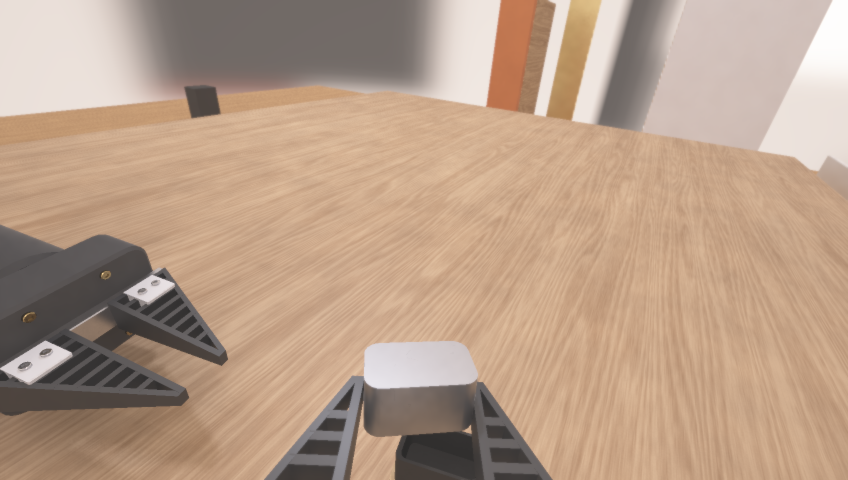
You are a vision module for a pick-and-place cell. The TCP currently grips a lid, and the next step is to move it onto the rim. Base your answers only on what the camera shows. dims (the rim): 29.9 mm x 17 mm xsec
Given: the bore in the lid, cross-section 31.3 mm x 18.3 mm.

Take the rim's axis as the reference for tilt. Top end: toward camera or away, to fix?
toward
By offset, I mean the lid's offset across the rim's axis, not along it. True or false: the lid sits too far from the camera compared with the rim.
True
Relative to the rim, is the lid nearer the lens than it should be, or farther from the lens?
Farther
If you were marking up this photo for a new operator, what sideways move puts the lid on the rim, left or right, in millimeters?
Right, 10.5 mm
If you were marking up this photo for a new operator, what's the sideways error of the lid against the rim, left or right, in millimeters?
Left, 10.5 mm
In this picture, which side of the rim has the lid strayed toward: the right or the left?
It has strayed toward the left.
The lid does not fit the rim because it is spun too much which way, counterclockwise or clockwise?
counterclockwise
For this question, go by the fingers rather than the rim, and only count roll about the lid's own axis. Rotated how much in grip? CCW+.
+8°
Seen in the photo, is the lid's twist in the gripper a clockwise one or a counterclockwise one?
It's a counterclockwise twist.
